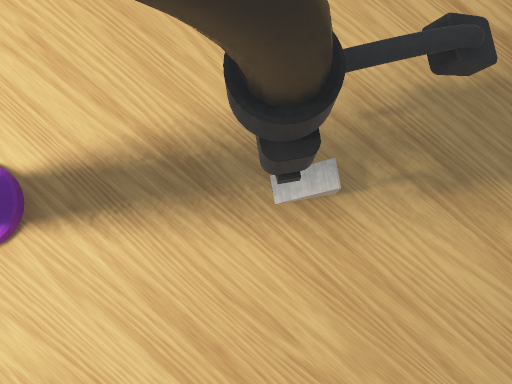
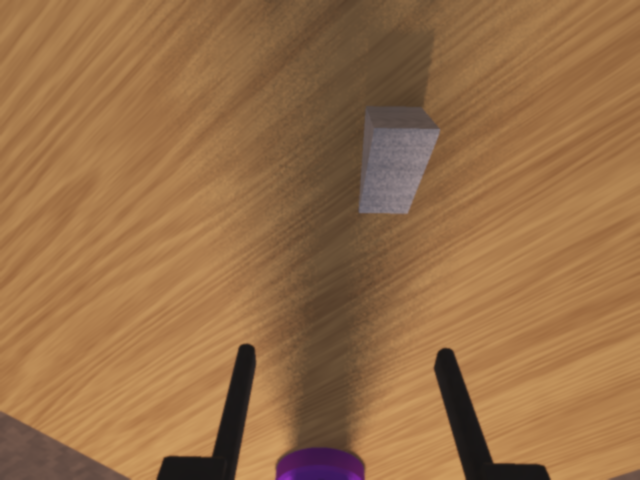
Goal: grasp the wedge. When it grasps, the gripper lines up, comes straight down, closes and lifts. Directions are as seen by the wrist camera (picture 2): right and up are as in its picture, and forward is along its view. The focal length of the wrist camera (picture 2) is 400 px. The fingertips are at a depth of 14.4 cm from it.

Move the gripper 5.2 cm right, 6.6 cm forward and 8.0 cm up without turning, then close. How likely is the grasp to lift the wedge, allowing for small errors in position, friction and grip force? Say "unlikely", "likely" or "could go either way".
unlikely

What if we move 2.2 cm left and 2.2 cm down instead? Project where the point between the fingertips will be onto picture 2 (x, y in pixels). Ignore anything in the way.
(284, 416)

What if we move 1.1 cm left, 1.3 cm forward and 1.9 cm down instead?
(316, 393)
